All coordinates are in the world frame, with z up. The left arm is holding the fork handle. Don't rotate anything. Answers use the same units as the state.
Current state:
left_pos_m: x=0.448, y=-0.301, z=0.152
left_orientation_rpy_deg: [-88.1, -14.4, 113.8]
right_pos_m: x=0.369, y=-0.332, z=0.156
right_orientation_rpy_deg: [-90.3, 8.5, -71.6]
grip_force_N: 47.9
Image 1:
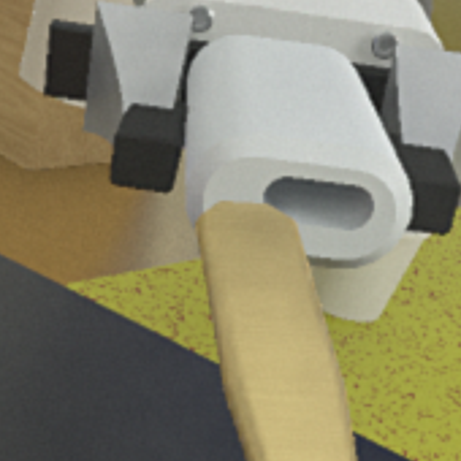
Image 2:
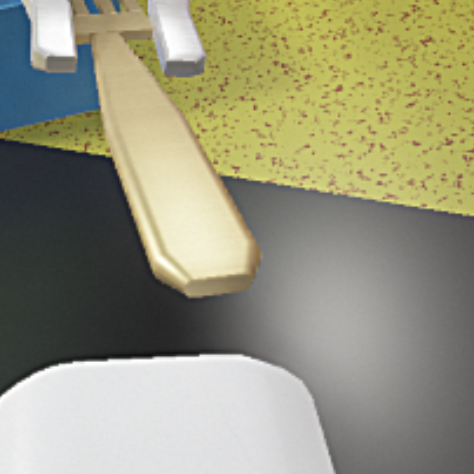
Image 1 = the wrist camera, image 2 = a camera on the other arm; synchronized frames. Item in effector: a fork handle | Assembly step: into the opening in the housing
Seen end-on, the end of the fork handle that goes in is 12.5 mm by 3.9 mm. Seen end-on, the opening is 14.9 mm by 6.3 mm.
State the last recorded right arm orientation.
[-90.3, 8.5, -71.6]
